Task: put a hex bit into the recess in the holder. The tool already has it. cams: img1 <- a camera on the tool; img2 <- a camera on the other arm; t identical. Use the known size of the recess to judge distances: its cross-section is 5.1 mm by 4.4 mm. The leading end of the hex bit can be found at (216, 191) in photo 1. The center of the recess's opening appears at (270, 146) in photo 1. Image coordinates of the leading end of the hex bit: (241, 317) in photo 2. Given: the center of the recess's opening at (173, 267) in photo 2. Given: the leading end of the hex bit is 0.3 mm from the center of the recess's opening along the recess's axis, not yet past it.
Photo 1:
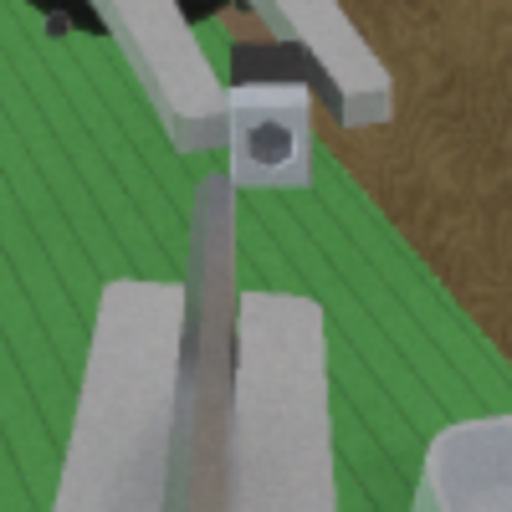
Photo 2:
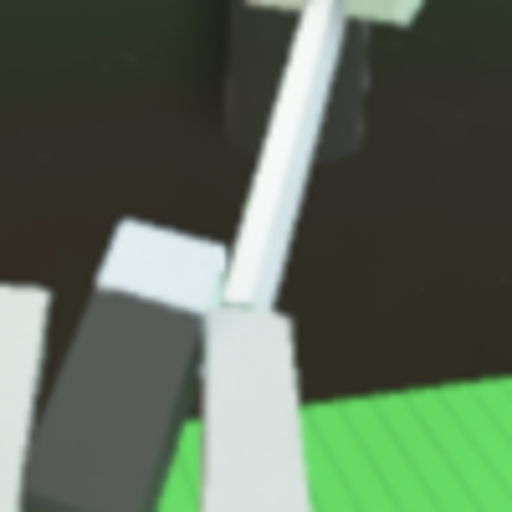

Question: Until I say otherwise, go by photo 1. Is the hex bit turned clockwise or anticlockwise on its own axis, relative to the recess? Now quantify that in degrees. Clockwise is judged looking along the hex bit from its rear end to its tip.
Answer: Hard to tell from this view: probably between 3.0 degrees anticlockwise and 32.0 degrees anticlockwise. I'd look again from closer, or from another side.
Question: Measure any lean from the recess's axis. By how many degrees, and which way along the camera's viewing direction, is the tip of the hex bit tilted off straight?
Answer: 4.4° away from the camera
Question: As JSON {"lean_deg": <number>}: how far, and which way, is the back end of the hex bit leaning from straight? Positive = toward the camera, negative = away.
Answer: {"lean_deg": 4.4}
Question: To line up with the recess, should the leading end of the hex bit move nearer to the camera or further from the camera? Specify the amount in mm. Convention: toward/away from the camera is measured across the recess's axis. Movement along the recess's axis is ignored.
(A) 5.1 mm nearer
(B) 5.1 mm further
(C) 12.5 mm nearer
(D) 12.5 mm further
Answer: A
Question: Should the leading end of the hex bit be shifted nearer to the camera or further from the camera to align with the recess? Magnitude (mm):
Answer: nearer, 5.1 mm
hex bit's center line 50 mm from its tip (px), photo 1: (204, 420)
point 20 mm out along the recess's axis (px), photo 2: (235, 95)
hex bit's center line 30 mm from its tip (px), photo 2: (314, 52)
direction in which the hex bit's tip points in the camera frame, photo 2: [-0.31, 0.67, -0.67]
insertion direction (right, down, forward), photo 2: [-0.33, 0.61, -0.72]
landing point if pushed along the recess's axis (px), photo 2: (240, 320)
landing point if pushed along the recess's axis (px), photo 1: (216, 190)
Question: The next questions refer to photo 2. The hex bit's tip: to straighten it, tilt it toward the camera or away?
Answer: Toward, by 4.2°.
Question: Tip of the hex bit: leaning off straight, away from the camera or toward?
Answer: Away
